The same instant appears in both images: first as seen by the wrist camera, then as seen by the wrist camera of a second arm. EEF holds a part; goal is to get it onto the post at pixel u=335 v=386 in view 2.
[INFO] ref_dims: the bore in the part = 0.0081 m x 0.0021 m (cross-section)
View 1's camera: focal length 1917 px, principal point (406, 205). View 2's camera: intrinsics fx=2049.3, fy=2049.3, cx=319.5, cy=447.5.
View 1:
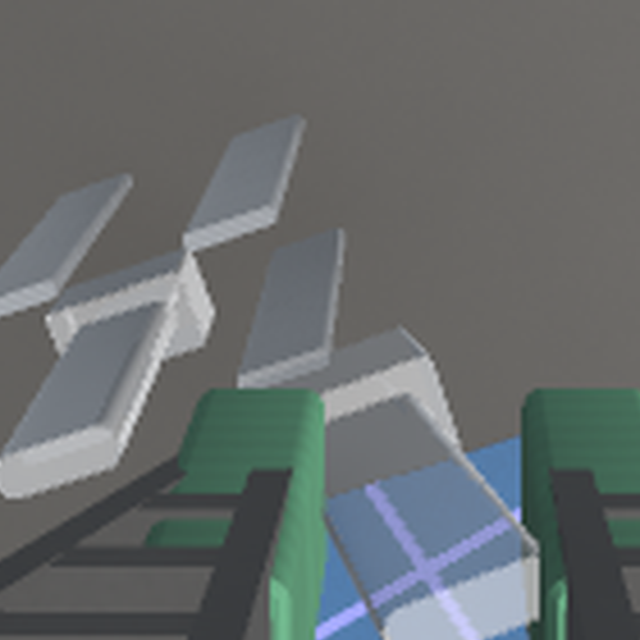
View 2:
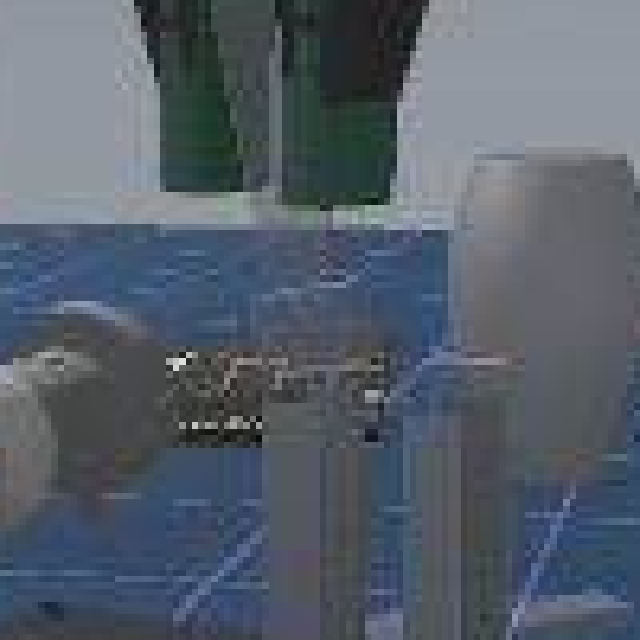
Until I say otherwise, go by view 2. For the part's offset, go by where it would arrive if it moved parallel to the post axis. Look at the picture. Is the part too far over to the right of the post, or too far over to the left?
left

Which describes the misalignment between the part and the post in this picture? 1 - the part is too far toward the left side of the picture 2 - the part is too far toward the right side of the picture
1

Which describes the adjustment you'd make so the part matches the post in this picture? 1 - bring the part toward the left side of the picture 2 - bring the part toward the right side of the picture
2

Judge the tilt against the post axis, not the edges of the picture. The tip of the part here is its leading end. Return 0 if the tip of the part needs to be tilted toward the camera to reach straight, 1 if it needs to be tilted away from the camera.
1

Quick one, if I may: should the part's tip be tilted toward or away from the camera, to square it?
Away

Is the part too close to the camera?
No.

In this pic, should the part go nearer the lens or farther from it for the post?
Nearer

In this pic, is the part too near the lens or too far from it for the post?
Too far

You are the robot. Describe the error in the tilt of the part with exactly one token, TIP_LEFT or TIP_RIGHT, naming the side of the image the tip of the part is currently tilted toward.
TIP_RIGHT

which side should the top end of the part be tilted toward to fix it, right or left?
right
